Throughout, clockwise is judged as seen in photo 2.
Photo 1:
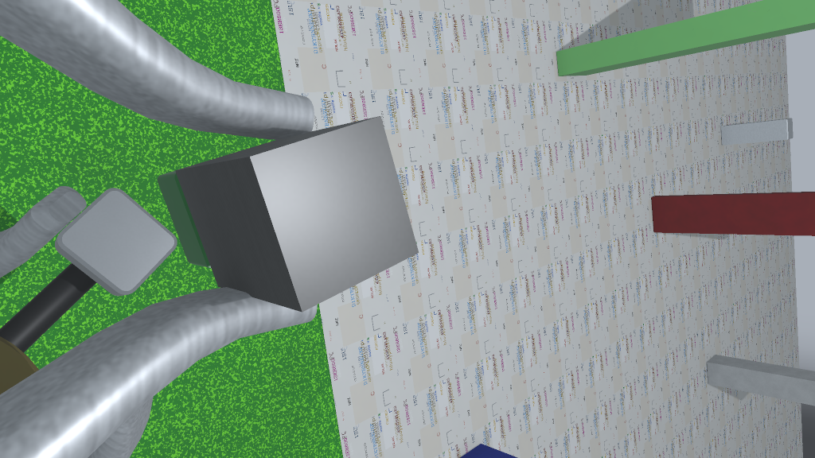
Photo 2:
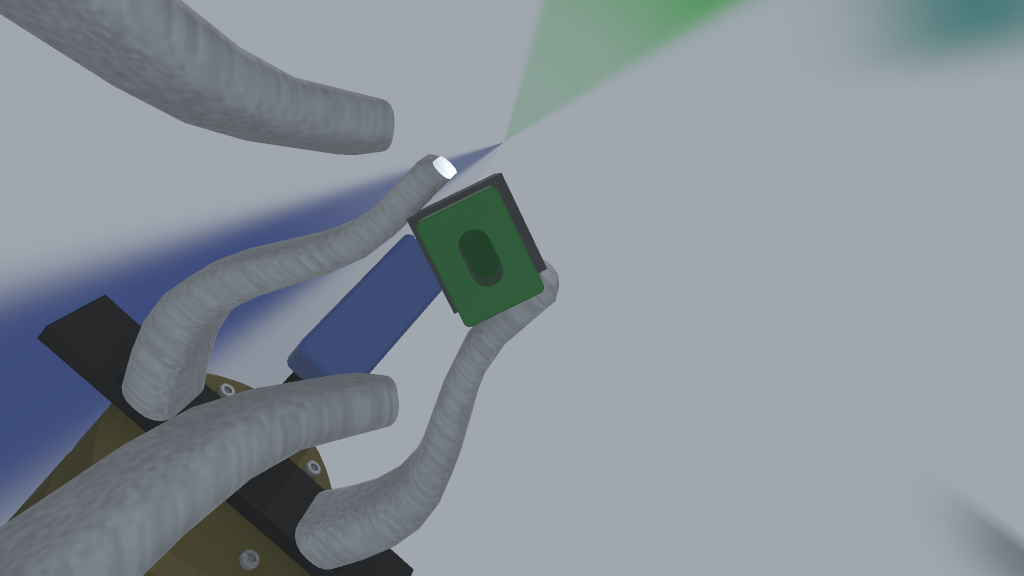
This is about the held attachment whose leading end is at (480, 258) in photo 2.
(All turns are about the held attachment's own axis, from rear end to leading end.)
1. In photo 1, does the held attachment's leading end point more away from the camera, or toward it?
away

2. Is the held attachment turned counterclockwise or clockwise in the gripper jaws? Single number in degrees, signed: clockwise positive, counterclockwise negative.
19
